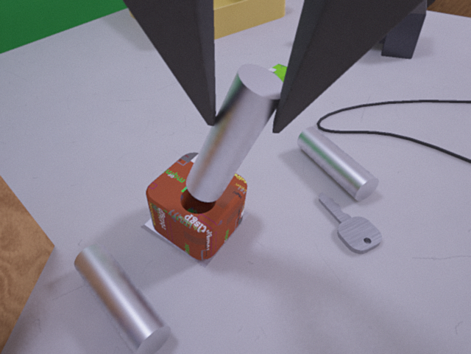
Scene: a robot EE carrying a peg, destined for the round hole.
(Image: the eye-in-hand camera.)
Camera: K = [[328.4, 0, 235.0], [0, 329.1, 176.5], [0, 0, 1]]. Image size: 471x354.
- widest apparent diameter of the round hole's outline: 36 px
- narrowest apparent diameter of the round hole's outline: 29 px
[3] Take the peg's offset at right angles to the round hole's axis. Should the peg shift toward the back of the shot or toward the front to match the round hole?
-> Toward the back
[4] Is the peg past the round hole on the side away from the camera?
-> No
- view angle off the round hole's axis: 36.7 degrees
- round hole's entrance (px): [198, 199]
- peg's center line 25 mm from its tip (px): [224, 149]
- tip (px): [204, 185]
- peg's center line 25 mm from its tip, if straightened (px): [204, 145]
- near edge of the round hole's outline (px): [198, 214]
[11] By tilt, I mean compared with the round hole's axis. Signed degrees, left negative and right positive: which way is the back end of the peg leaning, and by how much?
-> +18.6°
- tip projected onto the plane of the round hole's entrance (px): [204, 208]
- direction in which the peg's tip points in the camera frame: [-0.38, 0.60, 0.70]
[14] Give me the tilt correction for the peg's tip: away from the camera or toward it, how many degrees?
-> Toward the camera, 1.9°
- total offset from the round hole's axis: 6 mm
